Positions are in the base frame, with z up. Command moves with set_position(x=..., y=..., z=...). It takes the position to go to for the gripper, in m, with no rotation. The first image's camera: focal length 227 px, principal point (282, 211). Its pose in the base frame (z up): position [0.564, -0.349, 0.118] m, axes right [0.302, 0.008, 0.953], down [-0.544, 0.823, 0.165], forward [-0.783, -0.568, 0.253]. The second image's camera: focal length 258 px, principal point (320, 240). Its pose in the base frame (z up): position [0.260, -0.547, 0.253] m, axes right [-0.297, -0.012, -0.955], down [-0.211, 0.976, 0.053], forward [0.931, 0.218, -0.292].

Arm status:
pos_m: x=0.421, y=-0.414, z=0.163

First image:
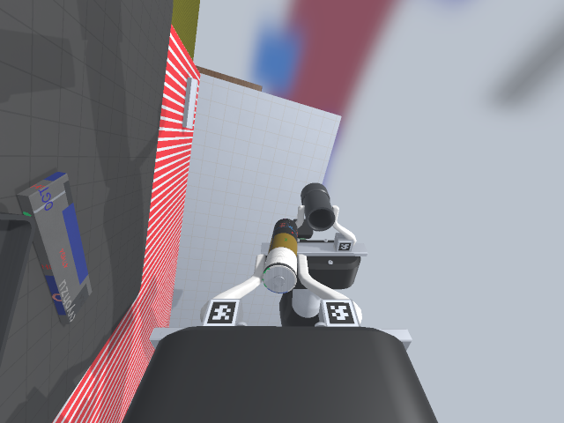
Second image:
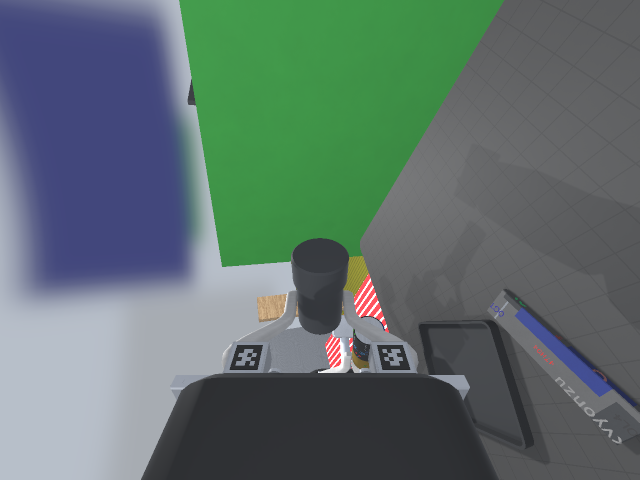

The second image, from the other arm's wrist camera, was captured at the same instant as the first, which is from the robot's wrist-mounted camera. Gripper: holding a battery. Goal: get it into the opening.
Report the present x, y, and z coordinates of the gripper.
x=0.421, y=-0.414, z=0.163
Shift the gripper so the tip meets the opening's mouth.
set_position(x=0.427, y=-0.426, z=0.195)
